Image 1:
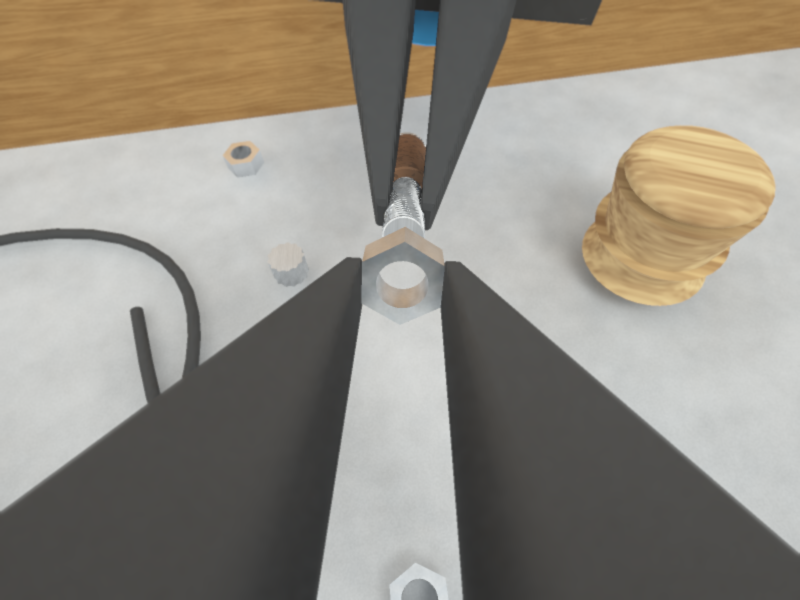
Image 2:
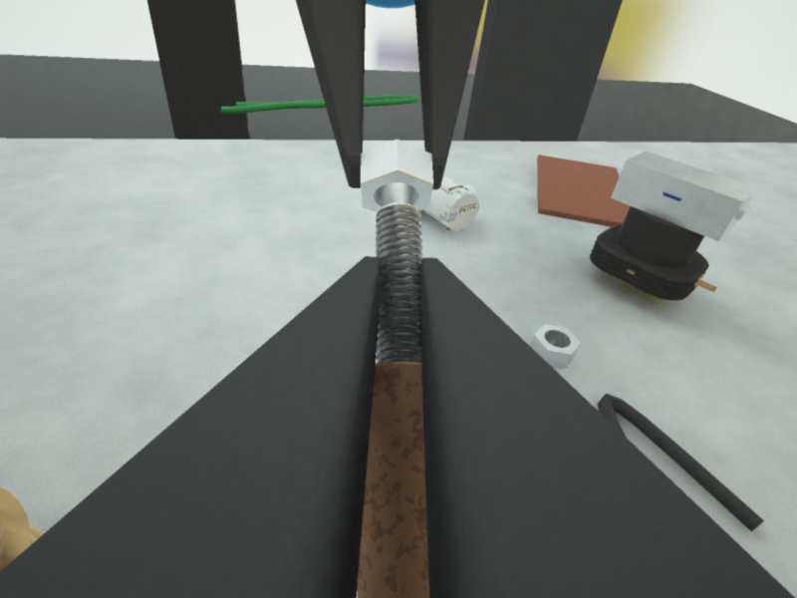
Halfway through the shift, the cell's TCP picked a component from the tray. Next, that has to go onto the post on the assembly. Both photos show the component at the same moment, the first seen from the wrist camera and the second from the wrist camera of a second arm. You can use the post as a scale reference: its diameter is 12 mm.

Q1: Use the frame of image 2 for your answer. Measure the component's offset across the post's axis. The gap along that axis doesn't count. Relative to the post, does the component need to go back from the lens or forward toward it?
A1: Forward toward the lens, 4.7 mm.
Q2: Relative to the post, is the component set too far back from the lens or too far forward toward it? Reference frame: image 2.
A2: Too far back from the lens, 4.7 mm.
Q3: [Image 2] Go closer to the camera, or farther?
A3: Closer.
